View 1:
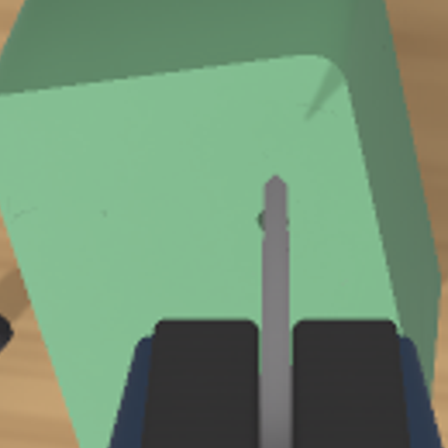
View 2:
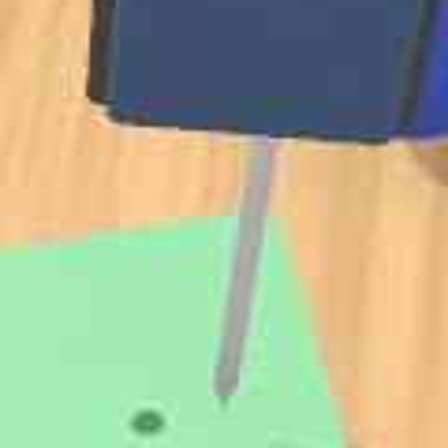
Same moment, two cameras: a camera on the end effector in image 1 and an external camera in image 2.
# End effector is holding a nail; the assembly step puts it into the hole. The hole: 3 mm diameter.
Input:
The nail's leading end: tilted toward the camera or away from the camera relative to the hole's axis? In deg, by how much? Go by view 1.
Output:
Away, 9.5°
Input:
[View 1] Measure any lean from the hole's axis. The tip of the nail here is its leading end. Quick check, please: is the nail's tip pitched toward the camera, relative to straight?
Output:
No
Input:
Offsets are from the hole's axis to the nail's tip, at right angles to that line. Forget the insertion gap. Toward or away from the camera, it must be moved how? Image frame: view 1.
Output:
Away from the camera
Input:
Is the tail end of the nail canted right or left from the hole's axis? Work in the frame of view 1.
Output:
Right
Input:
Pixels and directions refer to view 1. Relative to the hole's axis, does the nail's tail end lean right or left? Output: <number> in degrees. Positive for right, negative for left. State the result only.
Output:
4.8
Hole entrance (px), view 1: [273, 220]
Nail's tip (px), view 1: [275, 174]
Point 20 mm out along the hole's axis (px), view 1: [246, 351]
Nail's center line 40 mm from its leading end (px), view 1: [275, 399]
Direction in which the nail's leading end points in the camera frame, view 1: [0.00, -0.45, 0.89]
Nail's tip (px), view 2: [222, 404]
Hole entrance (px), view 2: [148, 422]
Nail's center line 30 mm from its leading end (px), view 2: [257, 182]
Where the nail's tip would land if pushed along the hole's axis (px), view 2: [223, 425]
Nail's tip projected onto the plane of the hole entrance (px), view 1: [279, 158]
